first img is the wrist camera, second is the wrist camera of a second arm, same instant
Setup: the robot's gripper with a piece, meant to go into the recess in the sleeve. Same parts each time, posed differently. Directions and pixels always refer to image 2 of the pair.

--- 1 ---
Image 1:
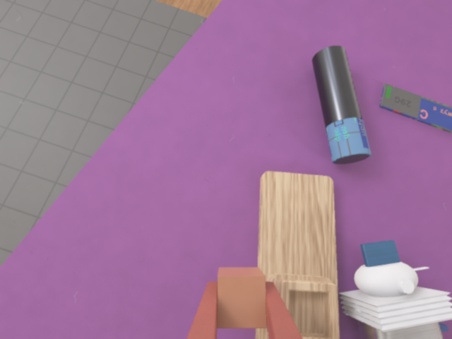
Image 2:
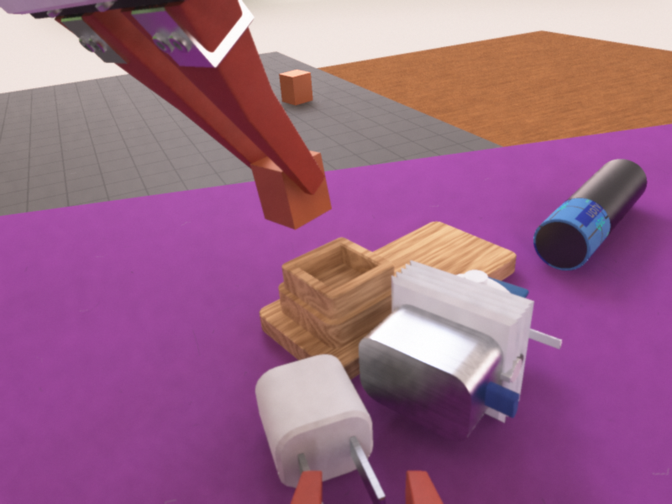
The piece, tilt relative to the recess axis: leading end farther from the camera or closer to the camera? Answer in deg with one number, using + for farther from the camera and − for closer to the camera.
-1
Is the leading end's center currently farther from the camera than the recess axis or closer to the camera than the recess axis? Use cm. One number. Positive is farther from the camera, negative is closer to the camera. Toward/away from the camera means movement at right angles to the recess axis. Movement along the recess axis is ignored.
3.22
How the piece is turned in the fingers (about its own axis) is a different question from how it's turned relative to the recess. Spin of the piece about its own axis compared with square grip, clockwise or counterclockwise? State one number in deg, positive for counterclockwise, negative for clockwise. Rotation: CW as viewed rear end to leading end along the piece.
0
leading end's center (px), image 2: [298, 214]
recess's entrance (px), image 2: [337, 264]
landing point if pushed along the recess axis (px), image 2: [299, 221]
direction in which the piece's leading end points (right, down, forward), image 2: [0.18, 0.85, 0.49]

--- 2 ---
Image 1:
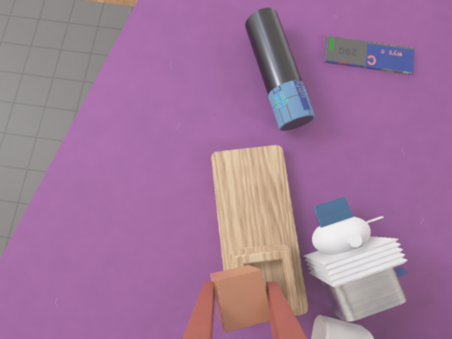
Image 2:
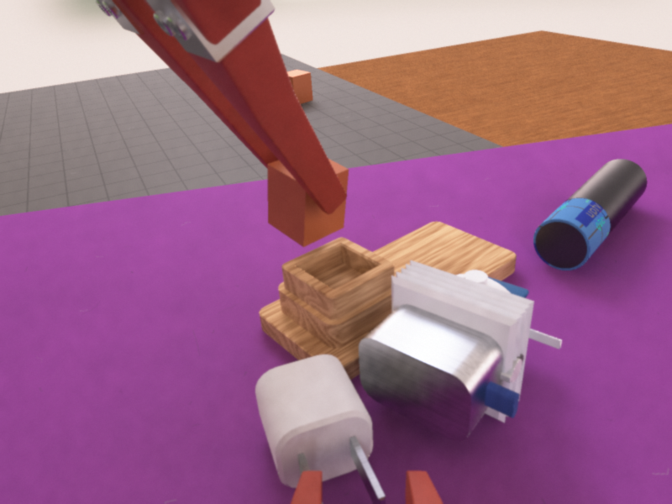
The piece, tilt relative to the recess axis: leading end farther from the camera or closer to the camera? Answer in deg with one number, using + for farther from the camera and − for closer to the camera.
6
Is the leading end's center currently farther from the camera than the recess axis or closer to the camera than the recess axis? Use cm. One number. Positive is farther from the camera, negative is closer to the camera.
1.27
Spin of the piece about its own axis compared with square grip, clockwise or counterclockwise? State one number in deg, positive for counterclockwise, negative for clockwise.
11
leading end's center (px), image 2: [305, 225]
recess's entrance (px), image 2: [337, 264]
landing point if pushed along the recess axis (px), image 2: [308, 247]
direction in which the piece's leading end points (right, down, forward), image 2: [-0.07, 0.81, 0.59]

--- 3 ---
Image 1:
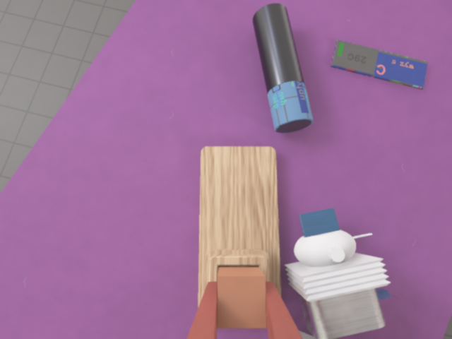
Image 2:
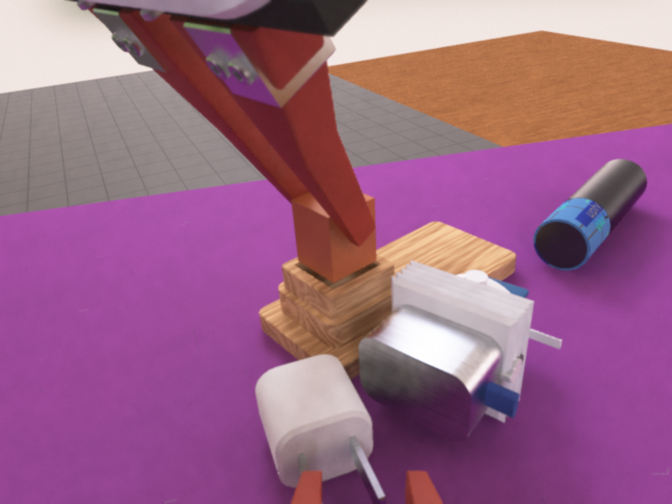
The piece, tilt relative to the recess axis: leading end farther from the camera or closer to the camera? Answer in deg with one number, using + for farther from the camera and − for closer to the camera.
0
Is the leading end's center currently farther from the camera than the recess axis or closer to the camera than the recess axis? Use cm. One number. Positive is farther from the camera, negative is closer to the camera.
0.00
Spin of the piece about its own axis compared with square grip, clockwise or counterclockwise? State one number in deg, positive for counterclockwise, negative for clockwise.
0
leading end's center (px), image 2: [337, 261]
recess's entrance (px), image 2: [337, 264]
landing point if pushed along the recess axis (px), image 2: [337, 264]
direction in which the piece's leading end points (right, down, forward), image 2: [0.06, 0.86, 0.51]

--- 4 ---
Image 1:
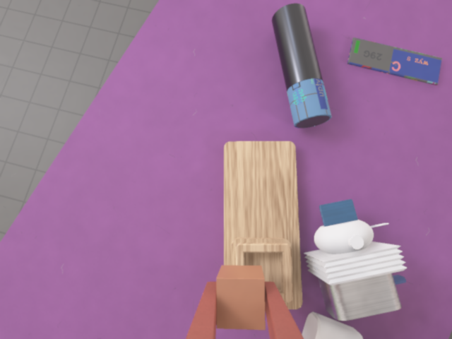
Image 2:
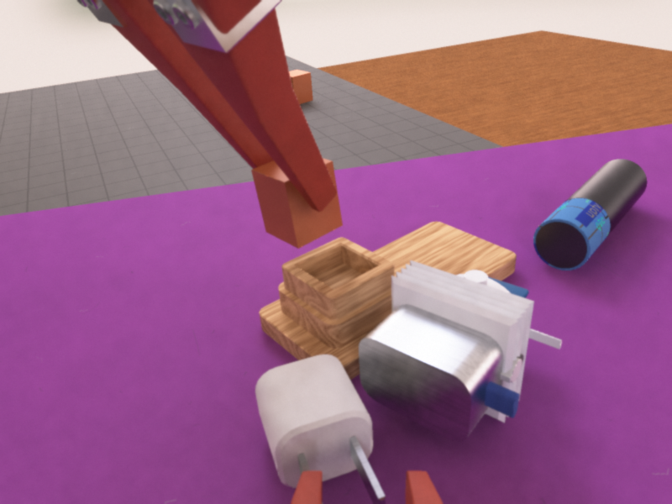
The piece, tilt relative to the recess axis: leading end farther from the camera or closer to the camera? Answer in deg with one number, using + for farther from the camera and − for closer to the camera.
-1
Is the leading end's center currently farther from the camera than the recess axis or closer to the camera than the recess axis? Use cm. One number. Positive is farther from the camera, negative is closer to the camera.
0.67
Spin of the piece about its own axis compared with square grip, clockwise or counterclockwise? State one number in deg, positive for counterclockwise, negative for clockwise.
0
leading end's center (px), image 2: [304, 229]
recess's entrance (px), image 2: [337, 264]
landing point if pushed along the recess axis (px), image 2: [306, 256]
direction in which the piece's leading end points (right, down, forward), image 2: [0.14, 0.85, 0.50]

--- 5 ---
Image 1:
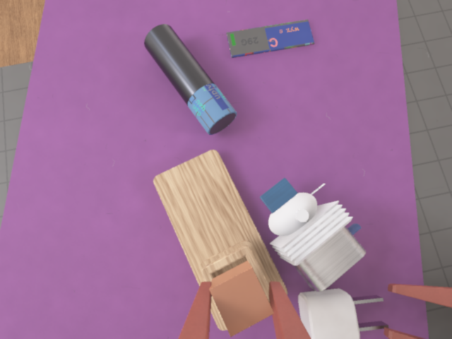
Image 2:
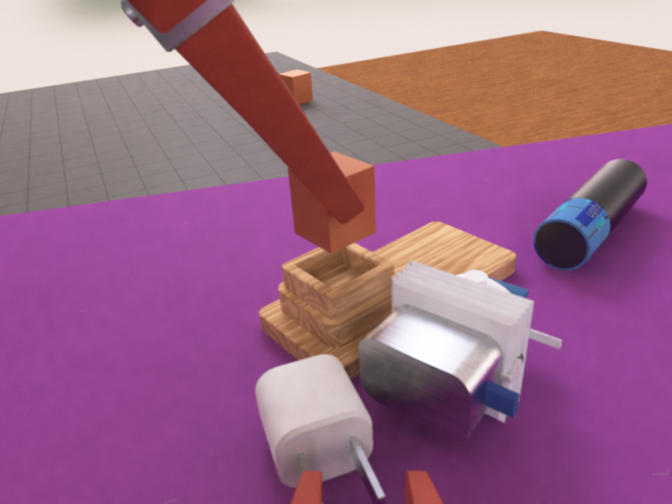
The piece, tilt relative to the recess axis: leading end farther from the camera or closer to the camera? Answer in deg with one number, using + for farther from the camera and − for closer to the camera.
0
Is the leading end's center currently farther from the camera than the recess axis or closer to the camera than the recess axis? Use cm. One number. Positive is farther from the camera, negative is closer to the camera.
-0.04
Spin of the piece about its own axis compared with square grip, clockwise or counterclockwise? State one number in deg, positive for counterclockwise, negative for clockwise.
26
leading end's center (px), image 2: [335, 233]
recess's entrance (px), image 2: [337, 264]
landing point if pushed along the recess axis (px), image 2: [337, 265]
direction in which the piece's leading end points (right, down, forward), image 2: [0.06, 0.86, 0.51]

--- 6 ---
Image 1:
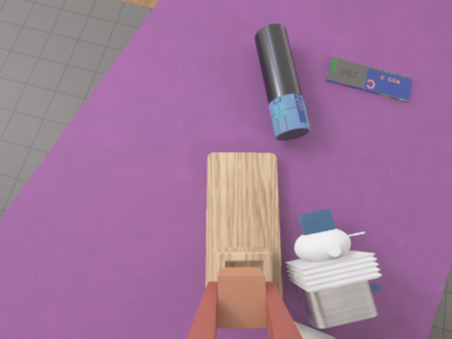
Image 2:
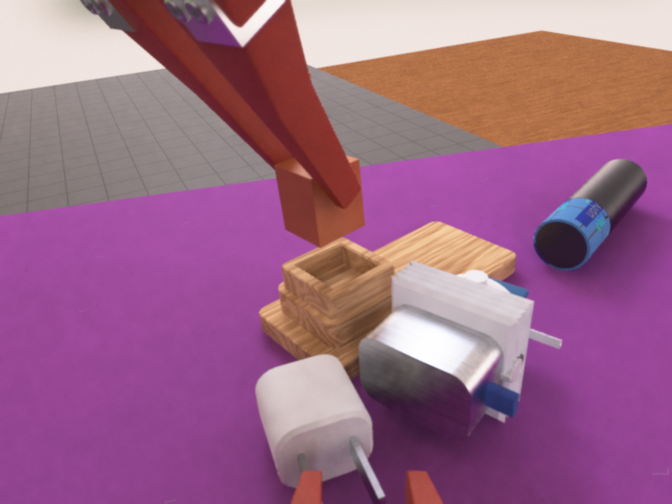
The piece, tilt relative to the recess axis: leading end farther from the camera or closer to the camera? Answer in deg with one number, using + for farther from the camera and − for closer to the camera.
0
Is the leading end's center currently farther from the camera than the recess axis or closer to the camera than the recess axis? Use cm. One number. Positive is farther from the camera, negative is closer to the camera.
0.23
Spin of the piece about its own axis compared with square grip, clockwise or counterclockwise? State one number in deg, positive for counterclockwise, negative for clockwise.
0
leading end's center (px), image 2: [324, 227]
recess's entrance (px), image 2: [337, 264]
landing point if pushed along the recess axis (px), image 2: [327, 261]
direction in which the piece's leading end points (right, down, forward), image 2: [0.10, 0.86, 0.51]
